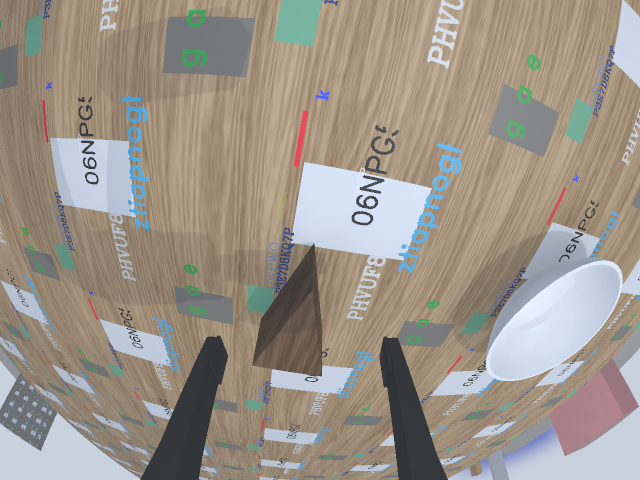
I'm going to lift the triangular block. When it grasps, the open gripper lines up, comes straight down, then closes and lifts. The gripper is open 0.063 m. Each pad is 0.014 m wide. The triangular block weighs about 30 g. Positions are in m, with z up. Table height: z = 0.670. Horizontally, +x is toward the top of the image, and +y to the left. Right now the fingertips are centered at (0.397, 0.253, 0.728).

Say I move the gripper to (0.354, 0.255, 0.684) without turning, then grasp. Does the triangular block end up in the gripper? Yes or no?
Yes

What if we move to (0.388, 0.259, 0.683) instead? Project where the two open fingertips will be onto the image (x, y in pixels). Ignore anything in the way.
(238, 287) and (356, 286)

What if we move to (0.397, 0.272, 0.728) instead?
(183, 341) and (333, 347)
